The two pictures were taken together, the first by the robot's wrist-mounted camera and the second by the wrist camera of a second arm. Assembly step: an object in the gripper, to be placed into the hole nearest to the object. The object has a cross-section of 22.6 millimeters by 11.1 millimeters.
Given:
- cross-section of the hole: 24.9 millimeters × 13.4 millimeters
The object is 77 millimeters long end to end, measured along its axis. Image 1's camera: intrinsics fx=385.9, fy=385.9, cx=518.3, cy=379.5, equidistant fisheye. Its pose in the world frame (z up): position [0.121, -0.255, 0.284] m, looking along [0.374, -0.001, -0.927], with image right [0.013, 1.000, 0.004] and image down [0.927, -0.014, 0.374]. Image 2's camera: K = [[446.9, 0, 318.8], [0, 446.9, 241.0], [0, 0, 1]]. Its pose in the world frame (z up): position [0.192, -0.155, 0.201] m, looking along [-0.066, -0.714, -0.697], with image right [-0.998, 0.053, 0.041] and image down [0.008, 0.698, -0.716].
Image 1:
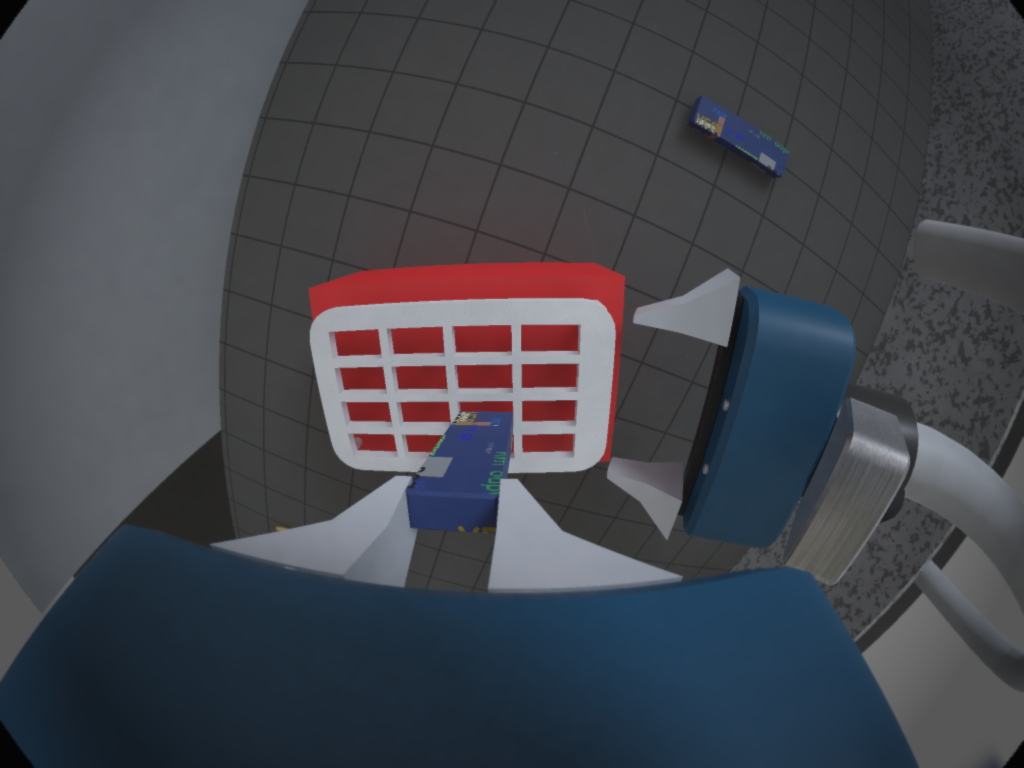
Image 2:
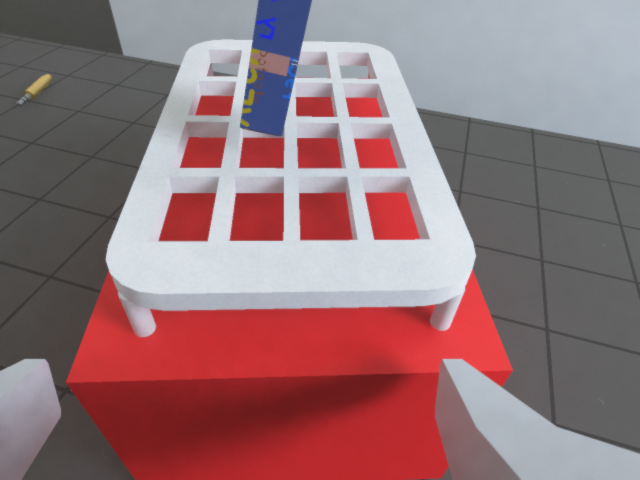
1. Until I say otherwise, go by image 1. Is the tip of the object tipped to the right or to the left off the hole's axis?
Right

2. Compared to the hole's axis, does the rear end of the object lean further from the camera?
No

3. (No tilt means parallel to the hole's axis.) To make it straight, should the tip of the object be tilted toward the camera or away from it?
The tip should be tilted 12° toward the camera.

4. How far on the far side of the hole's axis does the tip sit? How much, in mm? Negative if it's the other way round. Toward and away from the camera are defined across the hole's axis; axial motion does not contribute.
-1.1

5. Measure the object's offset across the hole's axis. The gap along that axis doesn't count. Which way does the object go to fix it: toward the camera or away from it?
Away from the camera, 1.1 mm.

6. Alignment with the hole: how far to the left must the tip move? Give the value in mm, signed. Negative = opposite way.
1.1
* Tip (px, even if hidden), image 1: x=486, y=423
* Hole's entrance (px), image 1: x=485, y=414
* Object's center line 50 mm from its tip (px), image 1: x=468, y=469
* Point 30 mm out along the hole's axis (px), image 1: x=480, y=450
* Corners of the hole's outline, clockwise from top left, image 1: x=457, y=401, x=513, y=400, x=513, y=427, x=459, y=427
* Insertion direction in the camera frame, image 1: [0.00, -0.37, 0.93]
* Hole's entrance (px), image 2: x=261, y=143
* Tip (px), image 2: x=262, y=114
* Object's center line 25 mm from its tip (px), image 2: x=279, y=20
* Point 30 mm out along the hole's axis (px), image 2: x=255, y=38
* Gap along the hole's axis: 10.2 mm
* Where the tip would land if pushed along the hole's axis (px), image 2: x=264, y=146
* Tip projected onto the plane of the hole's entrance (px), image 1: x=488, y=412
